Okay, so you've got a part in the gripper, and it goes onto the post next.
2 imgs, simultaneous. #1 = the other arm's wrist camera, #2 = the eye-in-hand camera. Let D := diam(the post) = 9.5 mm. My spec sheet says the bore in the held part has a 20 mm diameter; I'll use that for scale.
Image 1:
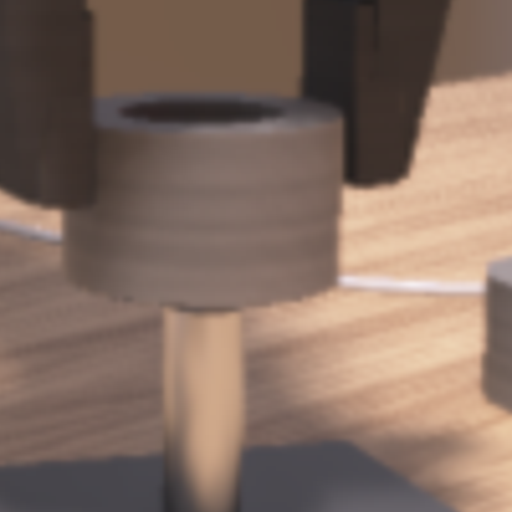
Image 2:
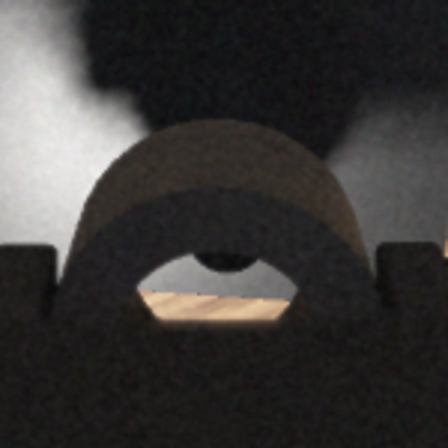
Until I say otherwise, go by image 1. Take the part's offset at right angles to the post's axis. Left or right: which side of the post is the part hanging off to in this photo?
left

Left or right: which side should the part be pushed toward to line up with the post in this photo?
right

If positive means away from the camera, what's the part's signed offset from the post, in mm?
-1.3 mm

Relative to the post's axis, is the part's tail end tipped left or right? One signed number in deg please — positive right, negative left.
0

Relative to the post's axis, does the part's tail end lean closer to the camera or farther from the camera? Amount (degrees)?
0 degrees
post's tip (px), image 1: (204, 305)
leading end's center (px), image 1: (199, 276)
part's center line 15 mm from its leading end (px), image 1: (200, 154)
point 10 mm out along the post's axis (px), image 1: (205, 225)
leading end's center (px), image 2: (217, 257)
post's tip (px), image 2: (227, 235)
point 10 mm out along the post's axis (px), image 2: (228, 274)
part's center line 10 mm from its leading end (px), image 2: (217, 299)
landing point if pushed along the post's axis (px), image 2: (217, 242)
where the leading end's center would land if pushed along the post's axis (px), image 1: (199, 307)
